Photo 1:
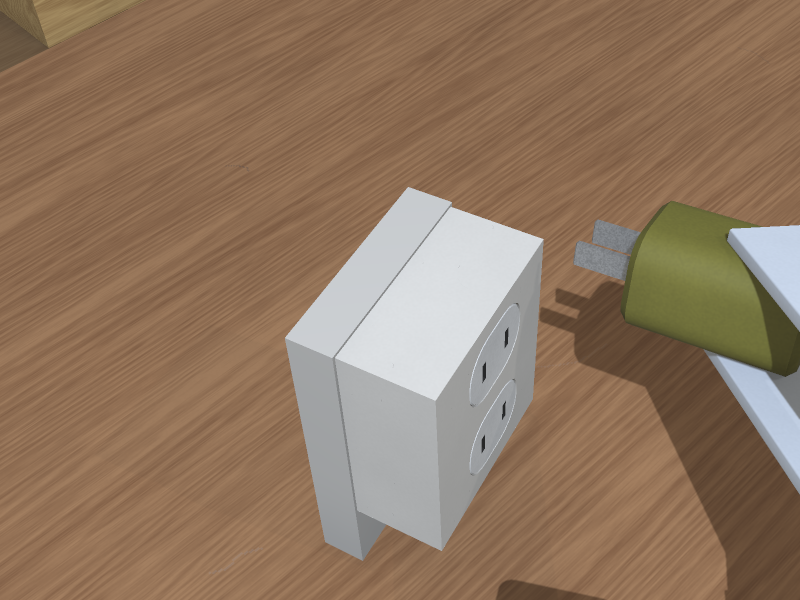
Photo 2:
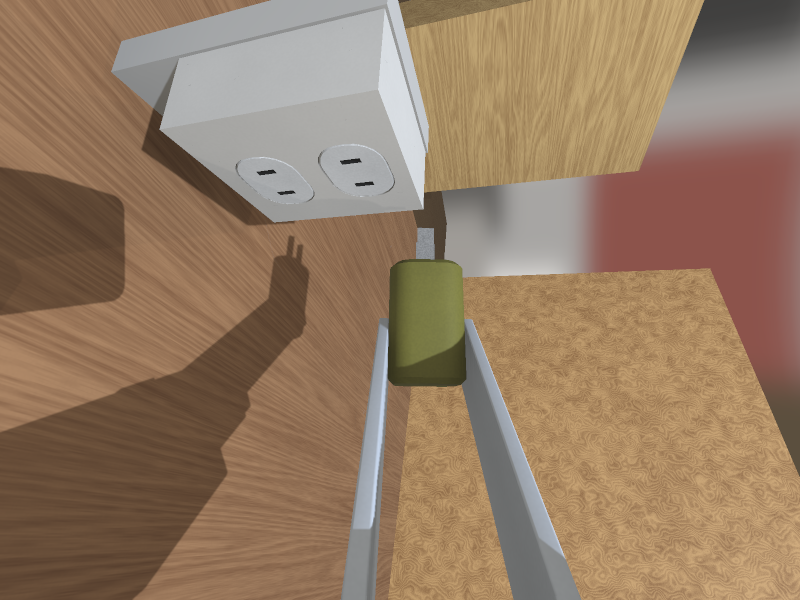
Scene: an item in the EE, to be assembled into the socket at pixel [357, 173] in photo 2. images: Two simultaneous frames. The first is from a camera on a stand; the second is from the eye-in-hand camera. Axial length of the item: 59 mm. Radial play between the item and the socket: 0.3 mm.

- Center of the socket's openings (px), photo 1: (495, 354)
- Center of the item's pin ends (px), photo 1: (584, 241)
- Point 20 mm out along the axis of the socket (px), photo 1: (568, 383)
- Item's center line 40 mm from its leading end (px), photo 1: (739, 289)
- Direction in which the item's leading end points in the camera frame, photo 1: [-0.87, -0.31, 0.39]
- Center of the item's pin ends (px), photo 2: (424, 235)
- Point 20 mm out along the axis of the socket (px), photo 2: (352, 226)
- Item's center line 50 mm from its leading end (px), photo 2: (425, 361)
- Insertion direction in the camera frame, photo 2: [0.05, -0.96, 0.27]
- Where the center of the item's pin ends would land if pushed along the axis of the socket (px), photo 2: (425, 214)
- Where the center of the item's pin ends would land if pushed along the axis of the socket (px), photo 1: (550, 229)
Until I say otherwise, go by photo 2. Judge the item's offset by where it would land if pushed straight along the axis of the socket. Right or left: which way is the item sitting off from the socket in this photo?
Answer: right
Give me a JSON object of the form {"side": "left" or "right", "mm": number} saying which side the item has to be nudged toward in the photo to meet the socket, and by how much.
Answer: {"side": "left", "mm": 25.9}
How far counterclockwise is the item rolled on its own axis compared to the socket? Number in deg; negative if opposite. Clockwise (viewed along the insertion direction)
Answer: -15
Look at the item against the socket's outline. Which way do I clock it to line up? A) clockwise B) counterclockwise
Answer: B
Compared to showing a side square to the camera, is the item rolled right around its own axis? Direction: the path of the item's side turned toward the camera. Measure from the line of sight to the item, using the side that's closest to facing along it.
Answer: Yes
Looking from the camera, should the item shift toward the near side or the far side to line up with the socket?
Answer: Near side
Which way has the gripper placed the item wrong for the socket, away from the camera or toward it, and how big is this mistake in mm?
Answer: Away from the camera, 24.4 mm.
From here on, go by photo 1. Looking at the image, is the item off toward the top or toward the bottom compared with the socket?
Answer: It's off toward the top of the image.
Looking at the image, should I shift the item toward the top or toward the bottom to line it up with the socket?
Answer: Shift it toward the bottom of the image.
